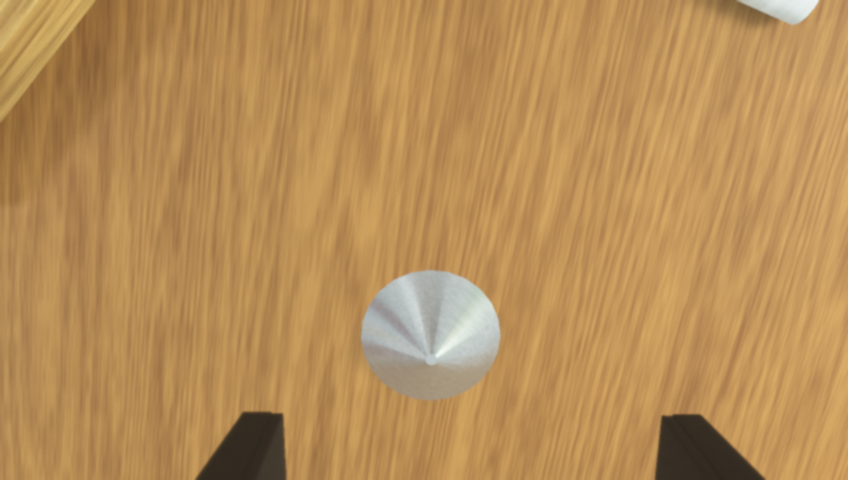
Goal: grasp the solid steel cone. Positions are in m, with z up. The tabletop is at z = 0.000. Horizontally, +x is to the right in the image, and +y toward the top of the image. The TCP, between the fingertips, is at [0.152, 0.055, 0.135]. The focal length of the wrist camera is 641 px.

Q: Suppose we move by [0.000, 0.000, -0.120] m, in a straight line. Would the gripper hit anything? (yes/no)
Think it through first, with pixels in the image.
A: Path of the gripper's tip: [470, 467] to [446, 279]
Height above the table: 0.135 m to 0.015 m
Nothing is in the way.
Answer: no

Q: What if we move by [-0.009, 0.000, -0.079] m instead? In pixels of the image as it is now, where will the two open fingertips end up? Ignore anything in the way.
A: [308, 318] and [534, 319]

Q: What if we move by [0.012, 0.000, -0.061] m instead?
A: [372, 340] and [619, 342]

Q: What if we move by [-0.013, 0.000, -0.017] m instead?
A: [244, 420] and [568, 422]
